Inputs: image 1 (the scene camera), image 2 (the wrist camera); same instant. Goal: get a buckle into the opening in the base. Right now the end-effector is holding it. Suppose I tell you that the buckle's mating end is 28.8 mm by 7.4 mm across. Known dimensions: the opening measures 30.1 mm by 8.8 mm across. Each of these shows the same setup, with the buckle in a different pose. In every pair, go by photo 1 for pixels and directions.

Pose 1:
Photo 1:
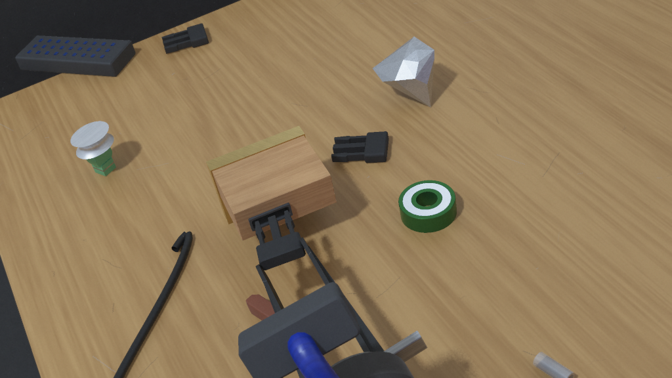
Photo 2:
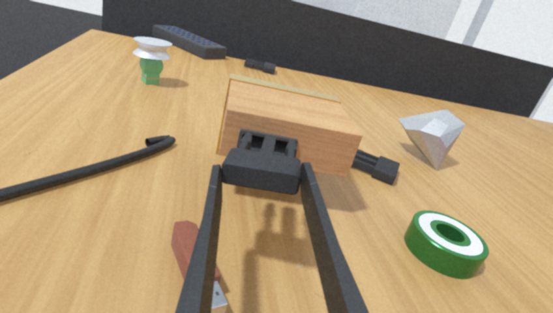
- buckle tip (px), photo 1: (272, 219)
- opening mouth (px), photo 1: (271, 217)
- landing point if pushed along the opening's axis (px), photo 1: (268, 212)

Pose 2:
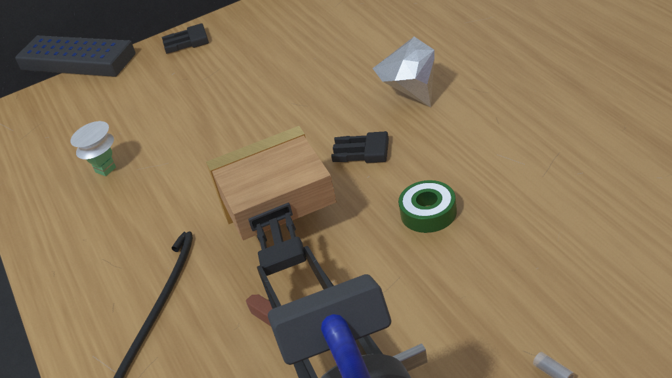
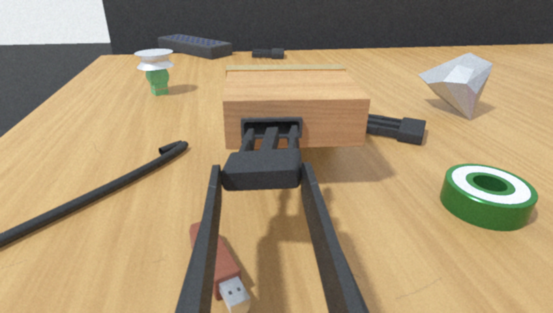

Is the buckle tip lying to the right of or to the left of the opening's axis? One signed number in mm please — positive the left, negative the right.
0
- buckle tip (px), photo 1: (274, 221)
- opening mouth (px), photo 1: (271, 217)
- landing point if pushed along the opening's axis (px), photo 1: (271, 217)

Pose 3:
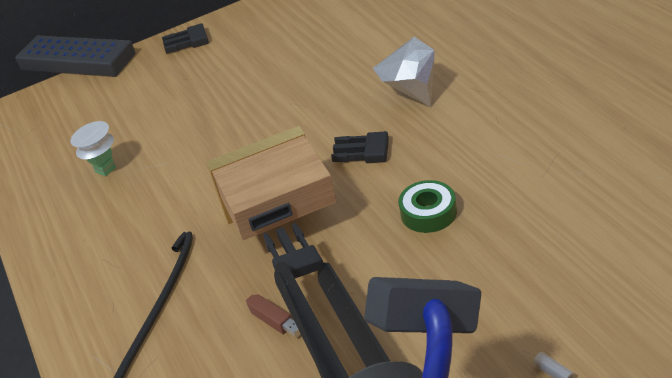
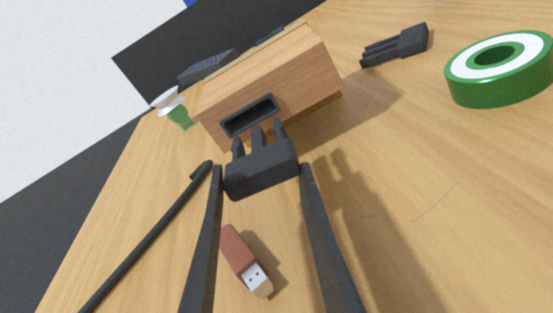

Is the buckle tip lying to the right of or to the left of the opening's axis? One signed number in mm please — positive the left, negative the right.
-1
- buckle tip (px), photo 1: (280, 231)
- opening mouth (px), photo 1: (271, 217)
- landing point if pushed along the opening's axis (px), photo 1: (274, 222)

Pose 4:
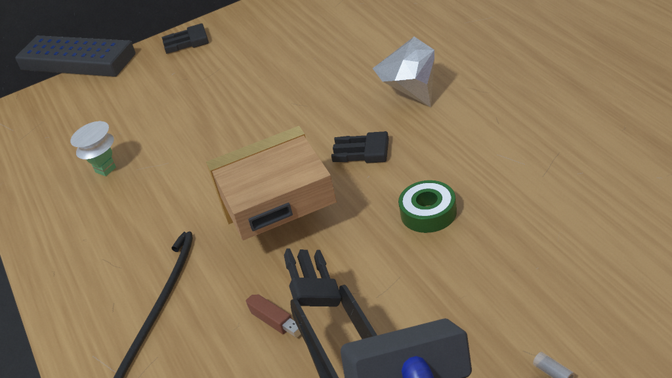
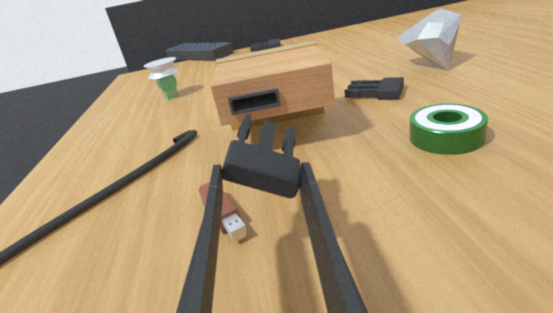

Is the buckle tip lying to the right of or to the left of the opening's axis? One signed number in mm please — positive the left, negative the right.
-7
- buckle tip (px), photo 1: (302, 252)
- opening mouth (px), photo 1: (271, 217)
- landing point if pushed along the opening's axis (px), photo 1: (278, 211)
